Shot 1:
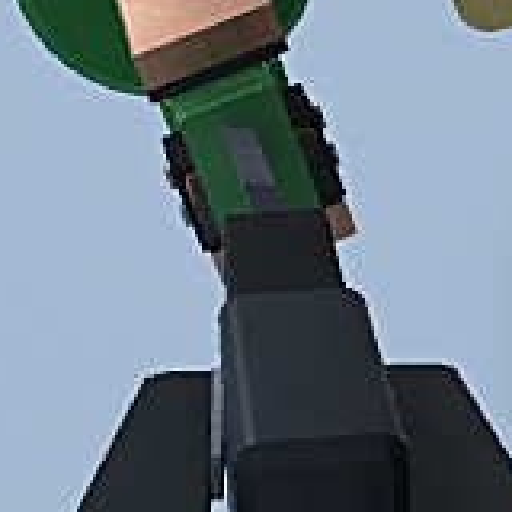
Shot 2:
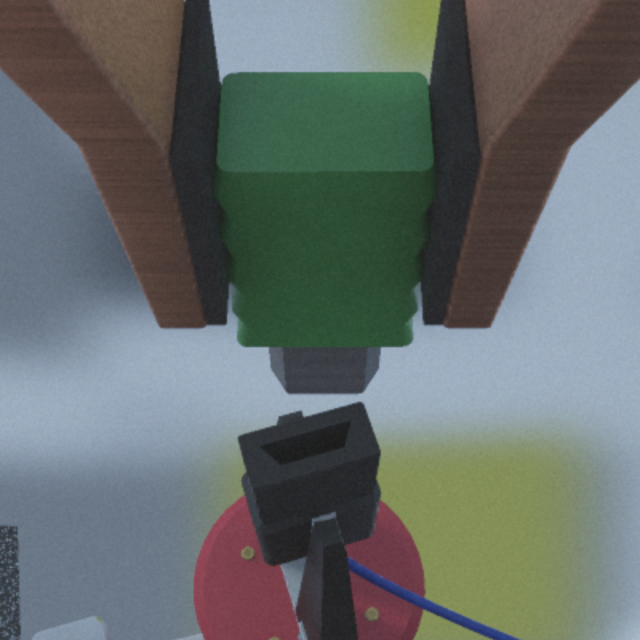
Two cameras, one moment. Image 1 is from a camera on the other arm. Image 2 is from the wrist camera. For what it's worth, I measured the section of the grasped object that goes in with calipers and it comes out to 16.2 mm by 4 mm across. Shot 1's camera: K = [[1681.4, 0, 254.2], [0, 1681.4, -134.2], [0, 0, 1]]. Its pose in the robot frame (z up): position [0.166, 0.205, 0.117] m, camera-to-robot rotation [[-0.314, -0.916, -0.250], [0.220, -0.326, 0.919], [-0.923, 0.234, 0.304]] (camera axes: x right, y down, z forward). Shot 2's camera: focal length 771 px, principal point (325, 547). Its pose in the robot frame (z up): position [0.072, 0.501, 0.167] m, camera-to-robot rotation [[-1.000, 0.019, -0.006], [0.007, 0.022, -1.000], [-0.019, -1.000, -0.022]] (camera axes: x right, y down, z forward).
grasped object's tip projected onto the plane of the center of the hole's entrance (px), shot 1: (295, 329)
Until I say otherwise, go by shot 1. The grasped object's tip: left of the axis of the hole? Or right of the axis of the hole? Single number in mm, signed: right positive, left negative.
1.5
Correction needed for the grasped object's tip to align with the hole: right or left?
left
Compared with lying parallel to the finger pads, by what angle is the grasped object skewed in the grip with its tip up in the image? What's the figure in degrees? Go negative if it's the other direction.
0.0
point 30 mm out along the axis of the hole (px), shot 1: (257, 194)
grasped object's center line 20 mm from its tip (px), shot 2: (325, 294)
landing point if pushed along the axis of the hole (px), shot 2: (324, 449)
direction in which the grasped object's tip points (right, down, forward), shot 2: [0.00, 0.36, 0.93]
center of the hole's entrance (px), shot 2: (309, 444)
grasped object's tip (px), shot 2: (325, 383)
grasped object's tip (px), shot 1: (276, 229)
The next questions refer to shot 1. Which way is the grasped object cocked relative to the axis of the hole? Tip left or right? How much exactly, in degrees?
4.8° right
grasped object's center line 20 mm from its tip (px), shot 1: (251, 168)
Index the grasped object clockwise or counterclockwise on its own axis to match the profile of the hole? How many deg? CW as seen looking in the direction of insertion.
16.8° counterclockwise
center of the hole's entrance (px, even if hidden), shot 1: (278, 310)
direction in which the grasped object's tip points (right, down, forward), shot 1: [0.15, 0.21, -0.97]
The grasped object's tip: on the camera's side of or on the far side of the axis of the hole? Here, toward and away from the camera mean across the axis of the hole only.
far side
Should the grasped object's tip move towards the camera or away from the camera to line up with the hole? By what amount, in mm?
2.7 mm towards
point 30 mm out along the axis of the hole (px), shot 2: (305, 358)
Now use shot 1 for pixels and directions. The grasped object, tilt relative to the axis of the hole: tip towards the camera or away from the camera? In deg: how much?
0.8° towards
